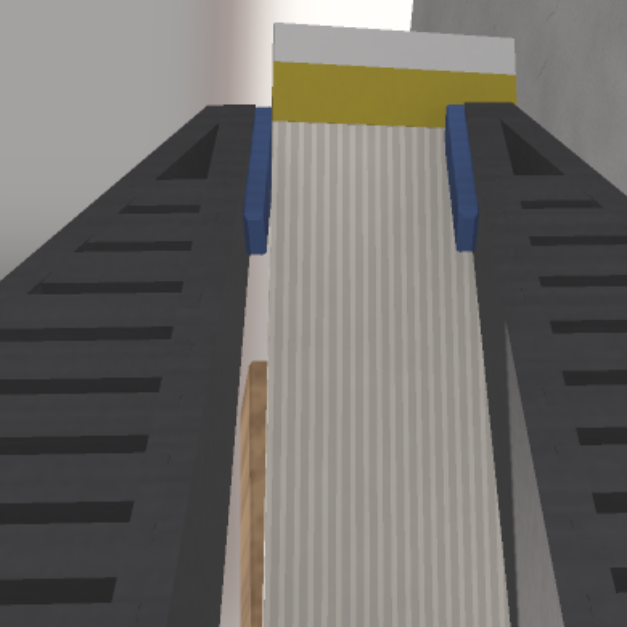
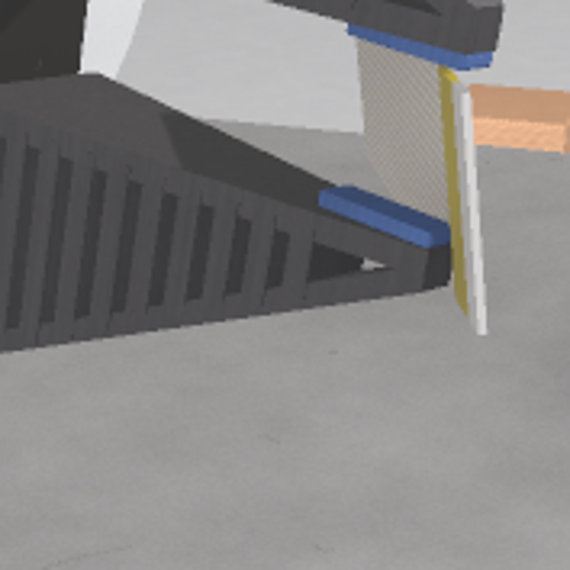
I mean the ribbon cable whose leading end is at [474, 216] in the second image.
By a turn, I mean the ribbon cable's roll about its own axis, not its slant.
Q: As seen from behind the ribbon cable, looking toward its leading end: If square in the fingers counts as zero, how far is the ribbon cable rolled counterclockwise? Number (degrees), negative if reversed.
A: -15
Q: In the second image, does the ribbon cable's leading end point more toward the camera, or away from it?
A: toward
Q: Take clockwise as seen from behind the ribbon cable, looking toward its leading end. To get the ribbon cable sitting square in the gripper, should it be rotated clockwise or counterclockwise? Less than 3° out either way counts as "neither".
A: counterclockwise
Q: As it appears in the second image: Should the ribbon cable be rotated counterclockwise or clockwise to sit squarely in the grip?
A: clockwise
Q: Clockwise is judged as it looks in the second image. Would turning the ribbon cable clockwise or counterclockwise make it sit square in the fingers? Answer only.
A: clockwise
